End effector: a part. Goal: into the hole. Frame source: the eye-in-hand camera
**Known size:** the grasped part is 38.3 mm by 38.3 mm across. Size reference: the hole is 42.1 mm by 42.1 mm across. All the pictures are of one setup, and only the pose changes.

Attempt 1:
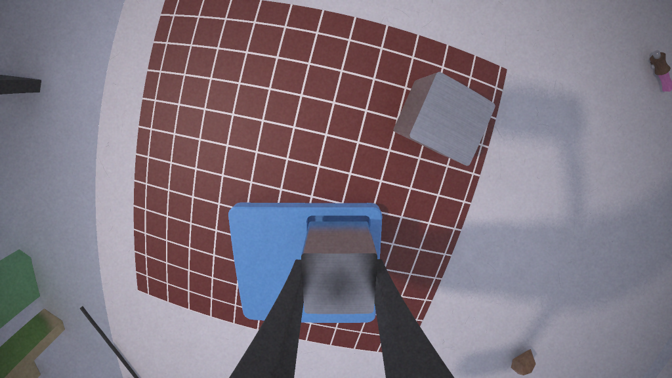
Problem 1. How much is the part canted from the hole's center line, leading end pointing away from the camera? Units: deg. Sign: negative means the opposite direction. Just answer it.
0
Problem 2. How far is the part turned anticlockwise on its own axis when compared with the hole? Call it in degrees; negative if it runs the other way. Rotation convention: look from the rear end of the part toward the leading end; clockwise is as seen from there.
0
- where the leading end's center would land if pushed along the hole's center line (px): [338, 244]
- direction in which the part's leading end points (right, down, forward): [0.00, -0.25, 0.97]

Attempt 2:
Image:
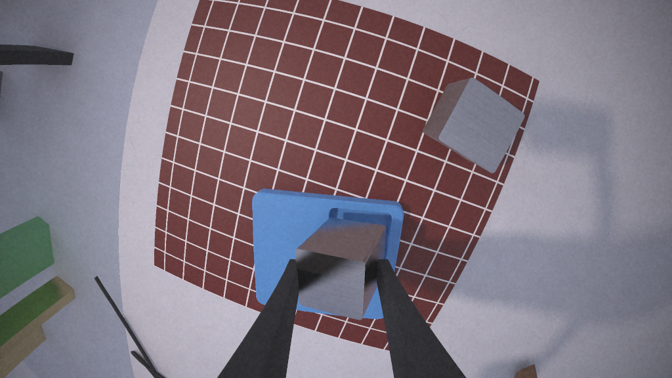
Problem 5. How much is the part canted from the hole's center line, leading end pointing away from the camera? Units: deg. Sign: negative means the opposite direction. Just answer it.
-3
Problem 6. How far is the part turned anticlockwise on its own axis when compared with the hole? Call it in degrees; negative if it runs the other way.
4
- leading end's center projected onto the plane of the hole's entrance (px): [356, 241]
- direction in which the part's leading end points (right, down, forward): [0.37, -0.28, 0.89]

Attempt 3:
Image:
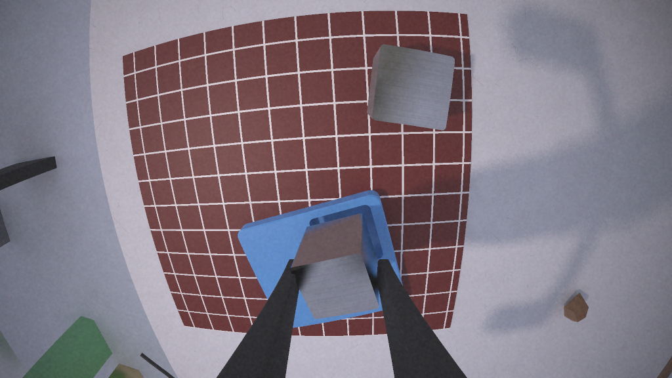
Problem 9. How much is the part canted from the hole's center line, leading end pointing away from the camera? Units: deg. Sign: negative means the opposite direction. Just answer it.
-4
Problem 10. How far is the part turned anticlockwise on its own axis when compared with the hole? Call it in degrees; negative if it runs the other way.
1
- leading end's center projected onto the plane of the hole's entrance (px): [342, 239]
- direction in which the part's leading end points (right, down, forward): [0.10, -0.36, 0.93]

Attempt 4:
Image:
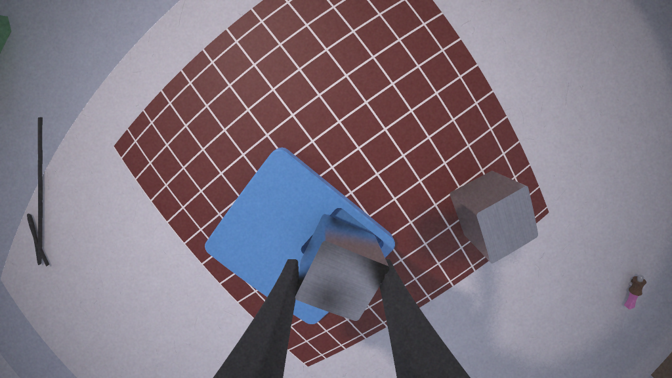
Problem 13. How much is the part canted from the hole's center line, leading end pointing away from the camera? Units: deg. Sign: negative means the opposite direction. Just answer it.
2
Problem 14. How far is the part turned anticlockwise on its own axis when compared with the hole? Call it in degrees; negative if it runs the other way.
15
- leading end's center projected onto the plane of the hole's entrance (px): [337, 246]
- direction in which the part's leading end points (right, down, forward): [-0.04, -0.21, 0.98]

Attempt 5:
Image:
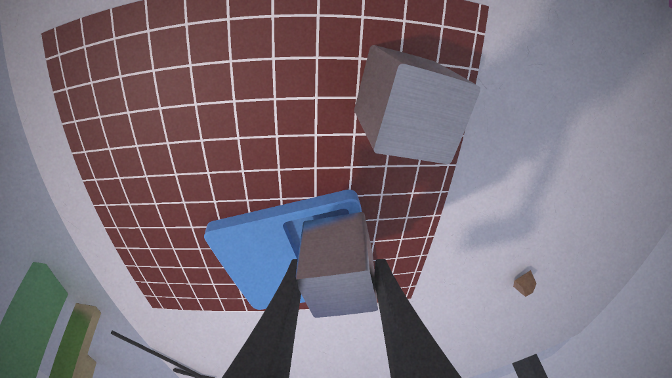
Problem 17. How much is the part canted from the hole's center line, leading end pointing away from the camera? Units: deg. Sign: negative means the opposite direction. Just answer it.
2
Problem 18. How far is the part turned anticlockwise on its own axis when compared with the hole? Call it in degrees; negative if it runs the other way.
1
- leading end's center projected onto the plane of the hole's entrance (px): [338, 234]
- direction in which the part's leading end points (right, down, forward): [0.01, -0.57, 0.82]
